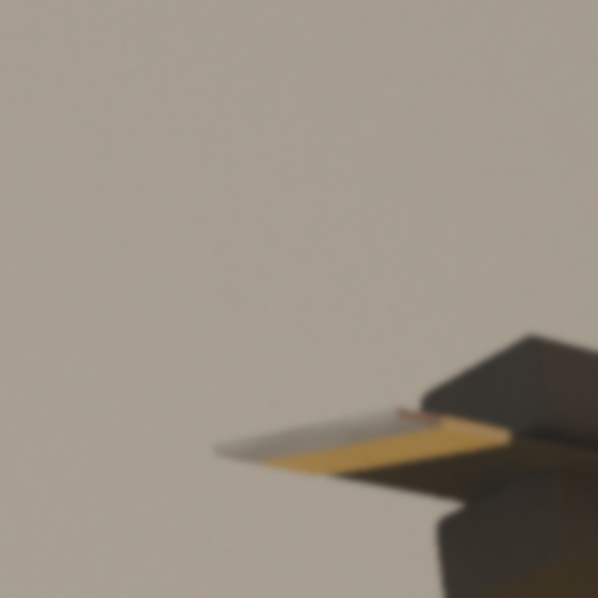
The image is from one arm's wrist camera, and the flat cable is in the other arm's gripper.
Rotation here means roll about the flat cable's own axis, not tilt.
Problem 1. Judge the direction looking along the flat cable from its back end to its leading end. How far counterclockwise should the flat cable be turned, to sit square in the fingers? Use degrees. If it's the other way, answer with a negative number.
-14
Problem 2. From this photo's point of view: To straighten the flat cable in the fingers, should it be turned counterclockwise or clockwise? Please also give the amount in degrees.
Counterclockwise, 14°
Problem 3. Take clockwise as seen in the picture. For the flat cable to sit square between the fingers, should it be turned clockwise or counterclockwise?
Counterclockwise
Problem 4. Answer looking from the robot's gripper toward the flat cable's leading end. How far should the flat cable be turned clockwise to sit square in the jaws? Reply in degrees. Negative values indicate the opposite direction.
+14
